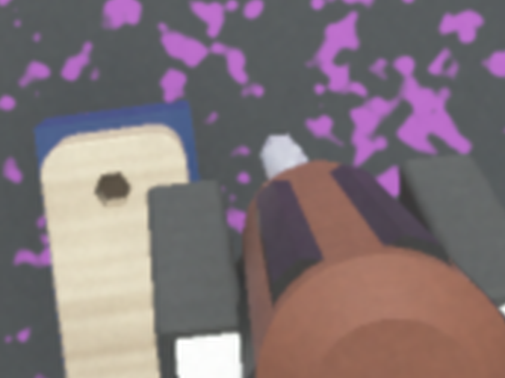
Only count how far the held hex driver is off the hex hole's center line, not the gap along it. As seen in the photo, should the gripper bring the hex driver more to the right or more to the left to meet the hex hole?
It should bring it more to the left.
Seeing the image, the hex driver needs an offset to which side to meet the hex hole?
The left
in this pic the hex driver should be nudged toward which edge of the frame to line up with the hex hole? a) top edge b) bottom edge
b
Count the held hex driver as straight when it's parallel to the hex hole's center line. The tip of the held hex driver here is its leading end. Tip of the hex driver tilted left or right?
Right
